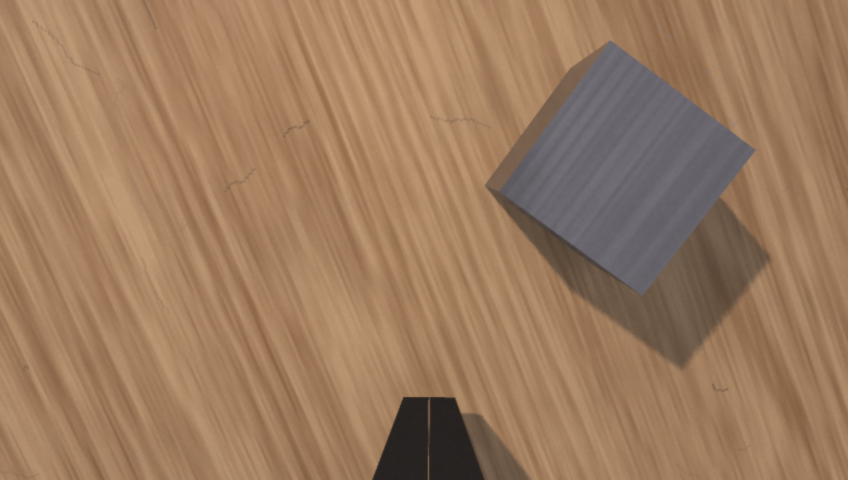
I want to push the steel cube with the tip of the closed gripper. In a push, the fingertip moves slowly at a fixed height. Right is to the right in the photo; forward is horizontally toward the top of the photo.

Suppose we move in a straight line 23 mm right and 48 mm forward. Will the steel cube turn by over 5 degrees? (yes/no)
yes

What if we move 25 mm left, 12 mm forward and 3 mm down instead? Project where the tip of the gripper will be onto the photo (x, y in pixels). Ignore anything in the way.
[322, 353]

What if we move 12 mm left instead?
[377, 408]
